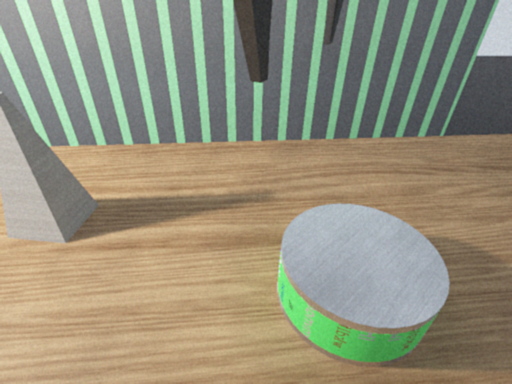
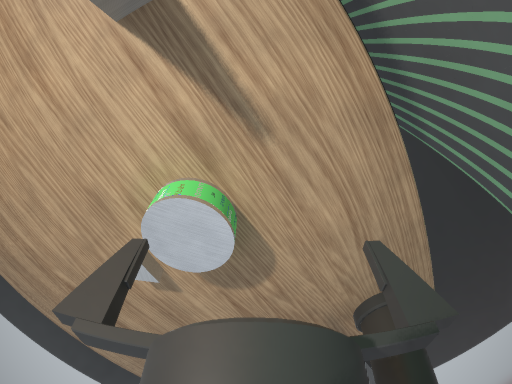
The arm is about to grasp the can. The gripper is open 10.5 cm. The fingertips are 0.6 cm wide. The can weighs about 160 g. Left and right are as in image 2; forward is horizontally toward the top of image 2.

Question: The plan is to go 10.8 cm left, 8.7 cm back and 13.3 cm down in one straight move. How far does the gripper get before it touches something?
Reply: About 12.8 cm
